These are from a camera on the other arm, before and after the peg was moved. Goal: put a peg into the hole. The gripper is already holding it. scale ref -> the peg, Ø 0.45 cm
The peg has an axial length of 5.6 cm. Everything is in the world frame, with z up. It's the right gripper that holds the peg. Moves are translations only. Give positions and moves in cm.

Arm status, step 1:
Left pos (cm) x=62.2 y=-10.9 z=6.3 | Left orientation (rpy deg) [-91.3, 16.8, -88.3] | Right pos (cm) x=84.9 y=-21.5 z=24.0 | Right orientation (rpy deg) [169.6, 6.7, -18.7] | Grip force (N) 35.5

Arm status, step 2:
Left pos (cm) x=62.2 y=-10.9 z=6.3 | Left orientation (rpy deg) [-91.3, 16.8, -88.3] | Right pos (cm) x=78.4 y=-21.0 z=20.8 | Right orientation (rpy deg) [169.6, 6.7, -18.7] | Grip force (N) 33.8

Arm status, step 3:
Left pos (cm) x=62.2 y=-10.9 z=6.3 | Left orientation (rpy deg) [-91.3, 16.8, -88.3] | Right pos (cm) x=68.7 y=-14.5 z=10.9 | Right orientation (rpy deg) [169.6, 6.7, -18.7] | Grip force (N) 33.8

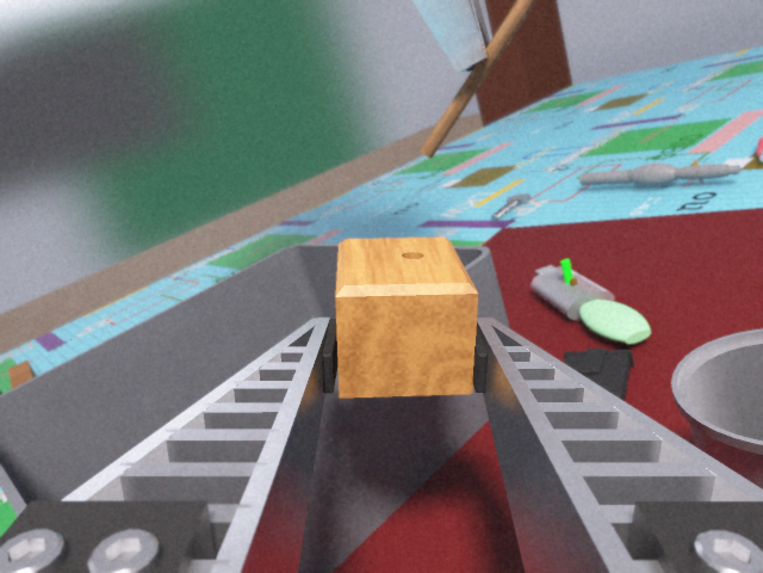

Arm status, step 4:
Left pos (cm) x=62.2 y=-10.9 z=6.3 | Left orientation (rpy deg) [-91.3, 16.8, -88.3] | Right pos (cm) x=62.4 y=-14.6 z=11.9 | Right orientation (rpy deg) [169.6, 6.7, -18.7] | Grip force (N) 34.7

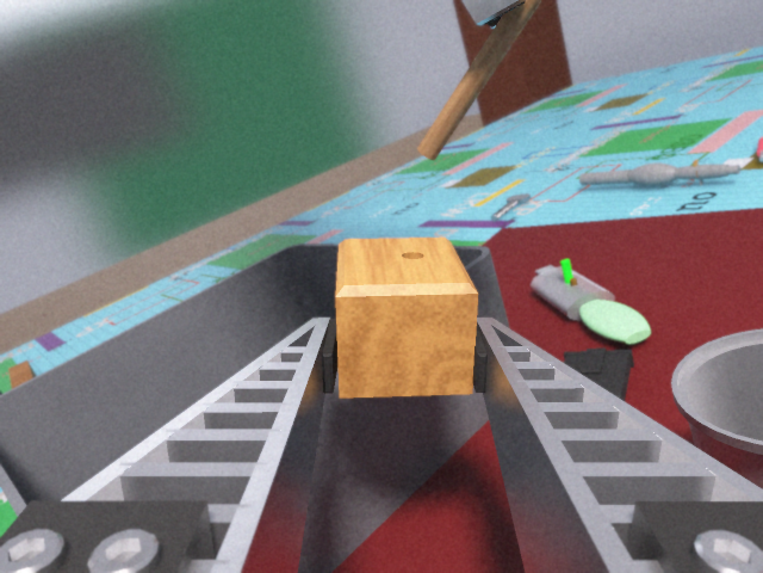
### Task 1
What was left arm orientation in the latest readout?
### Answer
[-91.3, 16.8, -88.3]
